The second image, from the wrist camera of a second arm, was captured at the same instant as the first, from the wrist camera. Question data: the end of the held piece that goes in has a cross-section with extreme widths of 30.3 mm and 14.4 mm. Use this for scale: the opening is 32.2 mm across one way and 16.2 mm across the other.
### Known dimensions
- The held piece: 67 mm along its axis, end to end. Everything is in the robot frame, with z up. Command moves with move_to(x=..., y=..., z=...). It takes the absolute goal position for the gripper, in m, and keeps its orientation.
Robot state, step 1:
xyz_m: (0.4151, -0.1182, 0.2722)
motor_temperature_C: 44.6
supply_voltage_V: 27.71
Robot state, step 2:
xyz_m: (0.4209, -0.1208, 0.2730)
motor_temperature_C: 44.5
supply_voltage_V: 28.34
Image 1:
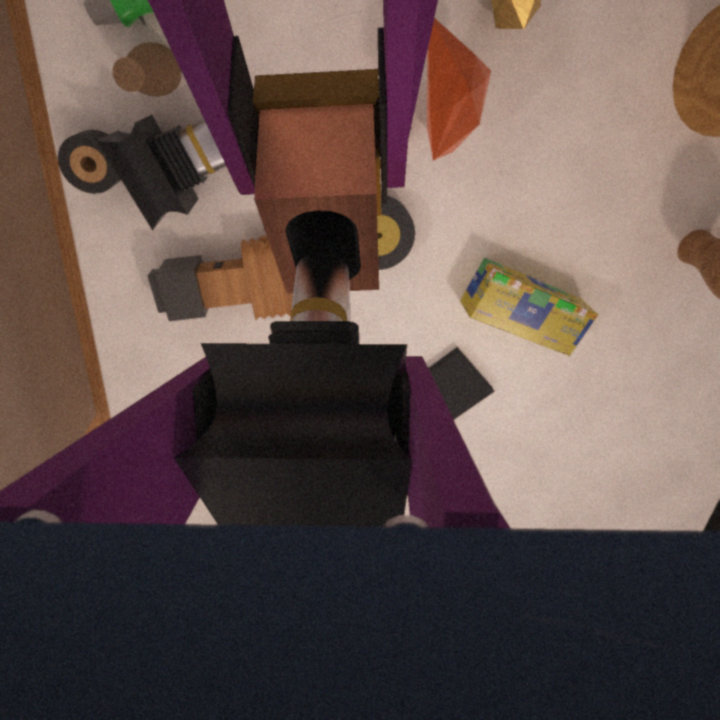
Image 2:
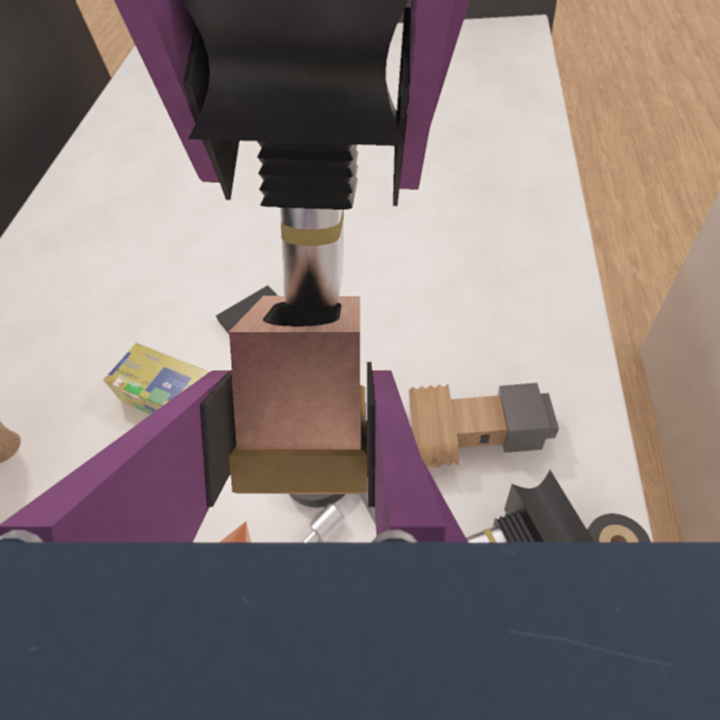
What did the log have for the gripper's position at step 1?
(0.4151, -0.1182, 0.2722)
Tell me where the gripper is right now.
(0.4209, -0.1208, 0.2730)
